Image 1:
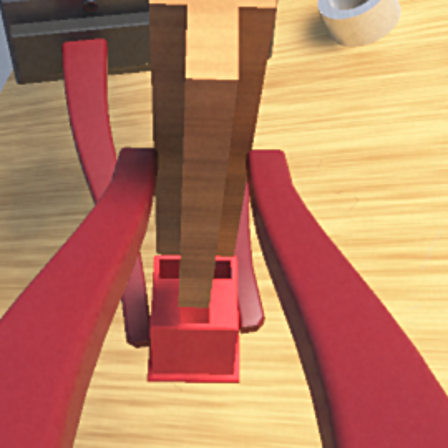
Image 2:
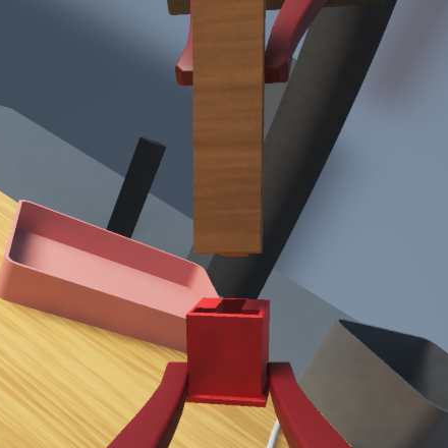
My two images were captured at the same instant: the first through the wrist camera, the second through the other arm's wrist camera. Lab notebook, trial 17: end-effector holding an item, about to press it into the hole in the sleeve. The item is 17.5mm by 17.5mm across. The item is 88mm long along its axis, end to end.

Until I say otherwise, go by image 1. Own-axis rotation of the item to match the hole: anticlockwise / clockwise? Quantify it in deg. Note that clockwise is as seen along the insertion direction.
0°

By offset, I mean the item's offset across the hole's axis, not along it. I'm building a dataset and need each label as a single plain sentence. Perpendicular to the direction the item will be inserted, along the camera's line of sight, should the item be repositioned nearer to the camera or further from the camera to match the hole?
It should be repositioned further from the camera.

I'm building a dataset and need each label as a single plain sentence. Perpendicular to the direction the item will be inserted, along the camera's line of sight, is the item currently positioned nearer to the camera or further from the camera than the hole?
It is positioned nearer to the camera.

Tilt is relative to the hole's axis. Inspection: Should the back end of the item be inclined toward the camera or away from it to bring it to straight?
The back end should be inclined 11° away from the camera.

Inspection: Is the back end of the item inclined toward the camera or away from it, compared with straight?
The back end is inclined 11° toward the camera.

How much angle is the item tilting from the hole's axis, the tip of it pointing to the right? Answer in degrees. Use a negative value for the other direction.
-1

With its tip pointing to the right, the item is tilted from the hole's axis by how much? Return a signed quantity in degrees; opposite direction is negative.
-1
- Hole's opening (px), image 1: (194, 290)
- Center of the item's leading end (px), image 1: (194, 270)
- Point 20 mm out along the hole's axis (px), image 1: (195, 242)
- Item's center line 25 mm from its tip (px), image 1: (198, 222)
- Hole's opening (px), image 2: (230, 306)
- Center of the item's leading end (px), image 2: (231, 254)
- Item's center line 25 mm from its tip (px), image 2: (232, 159)
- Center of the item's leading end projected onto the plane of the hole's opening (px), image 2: (231, 303)
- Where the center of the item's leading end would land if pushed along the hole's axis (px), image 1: (194, 302)

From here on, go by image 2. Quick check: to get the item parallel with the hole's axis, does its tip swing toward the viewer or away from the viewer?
Away

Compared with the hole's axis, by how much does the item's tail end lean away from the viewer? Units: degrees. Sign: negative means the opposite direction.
11
